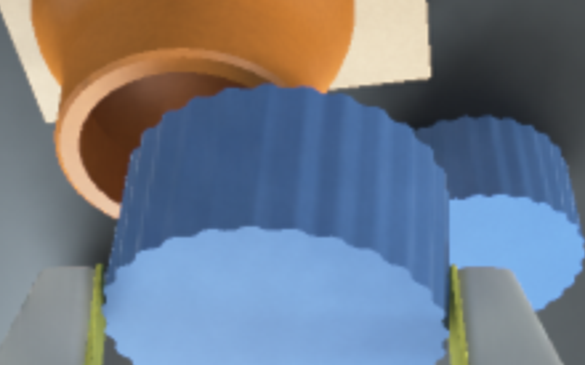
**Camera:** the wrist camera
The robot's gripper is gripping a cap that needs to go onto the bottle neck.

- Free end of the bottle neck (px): (187, 153)
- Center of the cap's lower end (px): (287, 196)
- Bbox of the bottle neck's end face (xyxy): [60, 56, 313, 235]
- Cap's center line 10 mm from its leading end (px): (279, 268)
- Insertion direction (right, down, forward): [-0.01, -0.77, 0.64]
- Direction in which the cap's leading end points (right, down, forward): [0.08, -0.80, 0.59]
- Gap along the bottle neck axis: 0.0036 m
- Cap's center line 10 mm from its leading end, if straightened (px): (288, 265)
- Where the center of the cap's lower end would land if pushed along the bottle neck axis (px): (286, 174)
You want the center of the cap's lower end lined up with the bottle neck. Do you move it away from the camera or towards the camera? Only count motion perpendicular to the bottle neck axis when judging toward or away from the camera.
Towards
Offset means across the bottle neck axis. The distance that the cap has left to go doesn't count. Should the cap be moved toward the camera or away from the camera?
toward the camera
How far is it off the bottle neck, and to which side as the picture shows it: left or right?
11.4 mm to the right
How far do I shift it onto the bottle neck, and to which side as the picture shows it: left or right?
11.4 mm to the left
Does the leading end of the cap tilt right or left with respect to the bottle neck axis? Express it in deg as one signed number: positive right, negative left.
5
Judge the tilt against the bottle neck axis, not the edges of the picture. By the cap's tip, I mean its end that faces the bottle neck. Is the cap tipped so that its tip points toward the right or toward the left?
Its tip points toward the right.
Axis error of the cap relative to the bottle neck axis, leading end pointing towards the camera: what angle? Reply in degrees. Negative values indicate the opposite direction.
4
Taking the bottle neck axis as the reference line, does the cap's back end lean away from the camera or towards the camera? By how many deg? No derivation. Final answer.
4 degrees away
